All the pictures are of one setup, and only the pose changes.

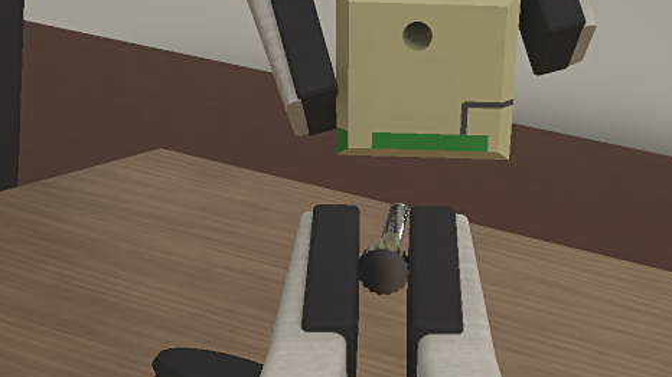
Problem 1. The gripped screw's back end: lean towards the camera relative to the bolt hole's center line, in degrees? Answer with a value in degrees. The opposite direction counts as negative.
2
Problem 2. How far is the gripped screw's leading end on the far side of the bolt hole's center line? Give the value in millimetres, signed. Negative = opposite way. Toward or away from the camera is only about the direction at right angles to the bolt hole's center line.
26
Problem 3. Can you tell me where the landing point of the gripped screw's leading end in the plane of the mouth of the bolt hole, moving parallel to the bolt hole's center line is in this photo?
(399, 201)

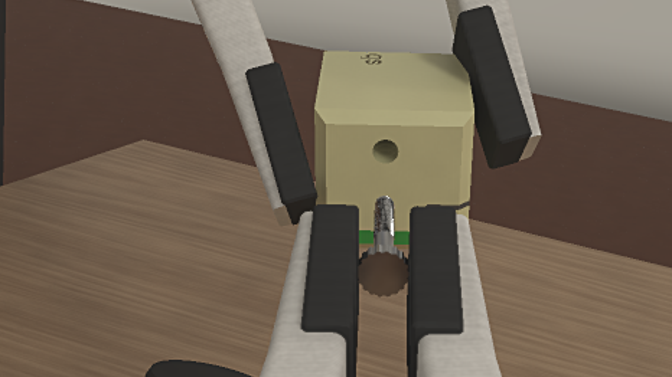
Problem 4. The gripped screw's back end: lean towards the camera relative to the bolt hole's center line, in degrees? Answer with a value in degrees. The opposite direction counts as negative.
0
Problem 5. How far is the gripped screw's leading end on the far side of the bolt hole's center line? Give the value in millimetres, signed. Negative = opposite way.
0
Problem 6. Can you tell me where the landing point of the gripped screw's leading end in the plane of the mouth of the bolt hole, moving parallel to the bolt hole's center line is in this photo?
(385, 151)

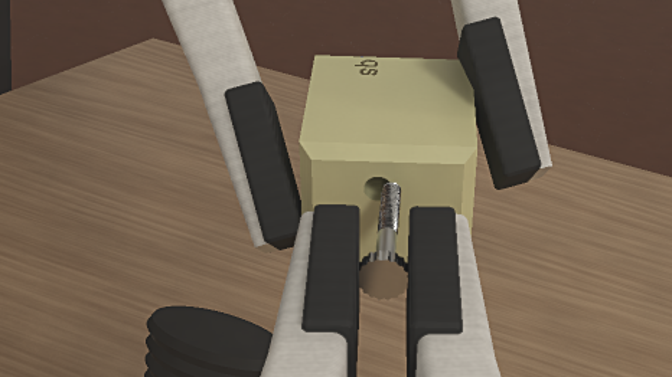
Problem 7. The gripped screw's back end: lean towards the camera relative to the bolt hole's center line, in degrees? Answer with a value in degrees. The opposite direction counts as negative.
-3
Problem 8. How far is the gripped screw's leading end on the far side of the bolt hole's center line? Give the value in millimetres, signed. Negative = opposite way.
0
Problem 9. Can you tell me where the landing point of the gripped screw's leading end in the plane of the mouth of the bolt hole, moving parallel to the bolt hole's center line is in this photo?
(391, 188)

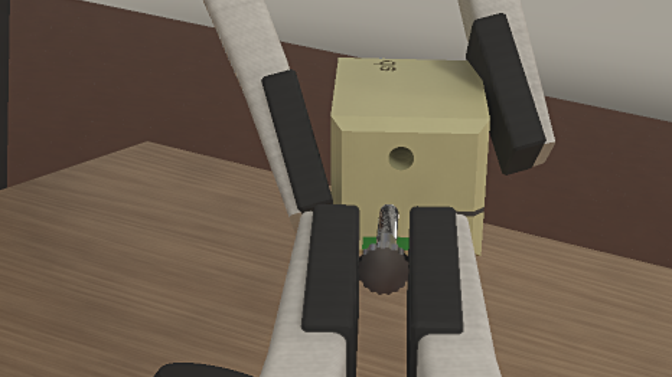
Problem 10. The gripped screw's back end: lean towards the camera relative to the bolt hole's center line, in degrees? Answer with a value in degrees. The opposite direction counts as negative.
5
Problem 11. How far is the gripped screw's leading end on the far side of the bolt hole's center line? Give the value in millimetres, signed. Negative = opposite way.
0
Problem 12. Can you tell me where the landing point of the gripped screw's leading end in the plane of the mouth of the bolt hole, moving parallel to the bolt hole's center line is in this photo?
(389, 158)

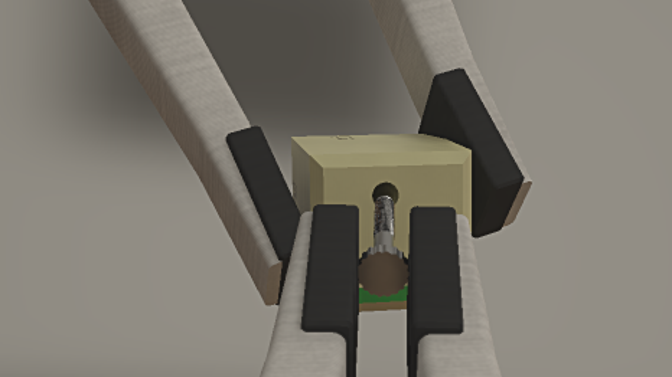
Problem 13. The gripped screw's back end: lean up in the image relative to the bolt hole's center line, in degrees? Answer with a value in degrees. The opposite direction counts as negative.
-17
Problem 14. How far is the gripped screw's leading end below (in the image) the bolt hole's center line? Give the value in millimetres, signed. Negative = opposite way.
0
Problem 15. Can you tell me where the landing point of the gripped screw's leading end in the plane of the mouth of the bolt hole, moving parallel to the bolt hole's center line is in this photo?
(373, 195)

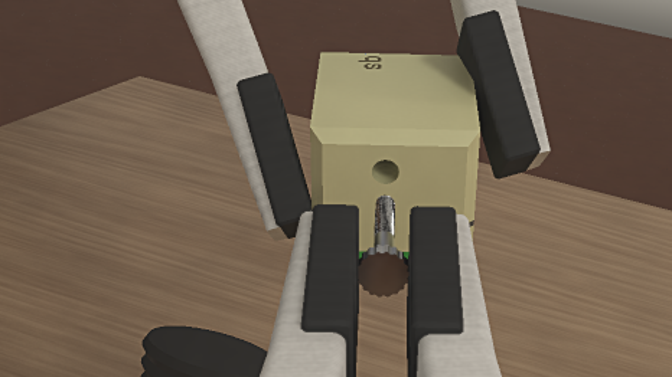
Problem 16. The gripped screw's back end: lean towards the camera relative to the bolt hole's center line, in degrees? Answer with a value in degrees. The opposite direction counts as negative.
4
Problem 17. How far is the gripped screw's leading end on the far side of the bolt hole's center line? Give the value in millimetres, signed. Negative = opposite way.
1
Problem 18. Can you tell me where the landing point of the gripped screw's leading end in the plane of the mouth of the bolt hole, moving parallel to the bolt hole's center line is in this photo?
(385, 175)

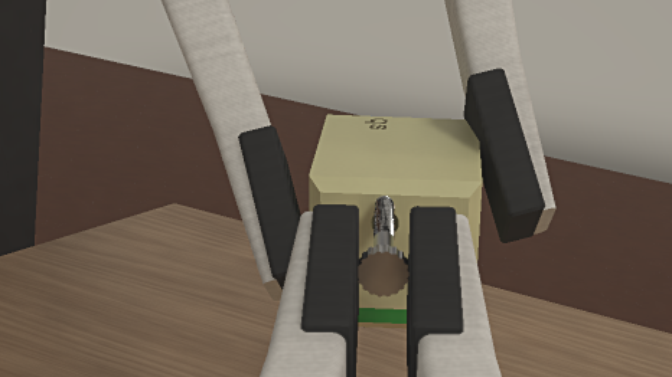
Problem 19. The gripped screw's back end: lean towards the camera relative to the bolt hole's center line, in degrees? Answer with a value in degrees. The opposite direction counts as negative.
-3
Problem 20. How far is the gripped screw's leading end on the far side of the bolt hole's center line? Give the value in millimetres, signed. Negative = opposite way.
-4
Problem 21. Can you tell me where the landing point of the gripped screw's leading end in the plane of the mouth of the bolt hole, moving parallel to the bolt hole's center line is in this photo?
(384, 201)

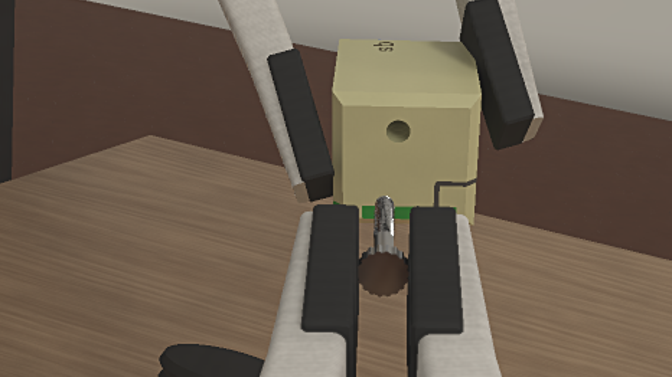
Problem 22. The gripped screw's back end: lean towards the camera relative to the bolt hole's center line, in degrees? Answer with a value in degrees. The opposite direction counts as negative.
0
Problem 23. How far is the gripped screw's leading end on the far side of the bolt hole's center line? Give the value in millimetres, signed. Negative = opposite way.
-2
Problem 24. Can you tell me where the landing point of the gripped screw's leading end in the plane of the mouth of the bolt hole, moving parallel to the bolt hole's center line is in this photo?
(386, 119)
